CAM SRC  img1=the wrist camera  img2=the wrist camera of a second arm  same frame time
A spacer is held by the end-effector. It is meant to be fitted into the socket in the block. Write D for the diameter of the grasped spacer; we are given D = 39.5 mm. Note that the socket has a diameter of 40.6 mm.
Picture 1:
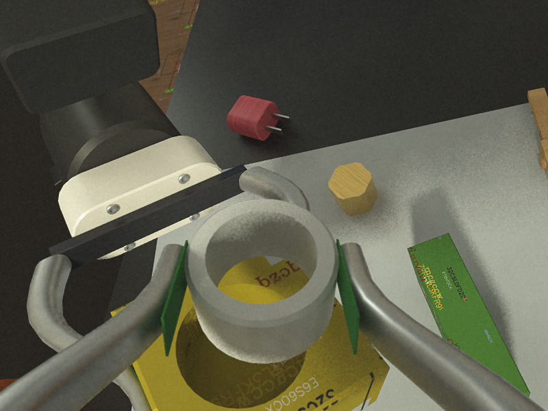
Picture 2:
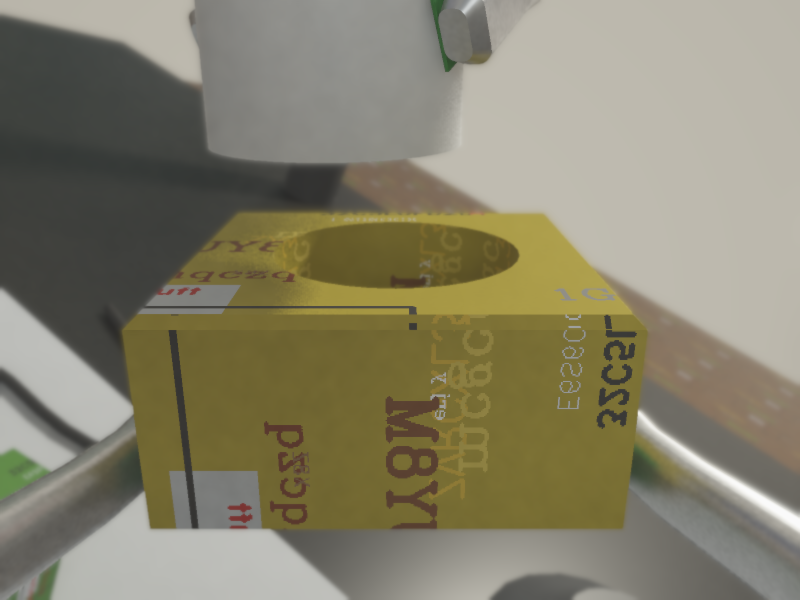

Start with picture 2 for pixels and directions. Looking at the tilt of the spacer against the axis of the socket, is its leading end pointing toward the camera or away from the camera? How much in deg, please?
away, 1 degree
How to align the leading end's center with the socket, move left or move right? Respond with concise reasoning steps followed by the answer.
Leading end at [336, 143], socket at [396, 249]
Gap along the axis ≈ 17.6 mm
Pushed straight in, it lands at [339, 250]
Its miss has a component of 56.5 px left
Scale that way ≈ 6.03 px/mm
Offset = 56.5 / 6.03 = 9.4 mm
Answer: right
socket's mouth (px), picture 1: [241, 340]
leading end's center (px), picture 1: [264, 297]
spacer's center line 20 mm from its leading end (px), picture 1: [261, 257]
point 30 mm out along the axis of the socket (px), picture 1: [233, 291]
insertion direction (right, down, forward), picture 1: [0.02, 0.64, 0.77]
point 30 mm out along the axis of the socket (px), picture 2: [395, 59]
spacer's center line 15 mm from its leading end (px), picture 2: [333, 41]
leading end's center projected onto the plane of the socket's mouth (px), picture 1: [266, 324]
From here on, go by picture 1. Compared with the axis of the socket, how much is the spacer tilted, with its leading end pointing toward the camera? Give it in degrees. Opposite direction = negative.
1
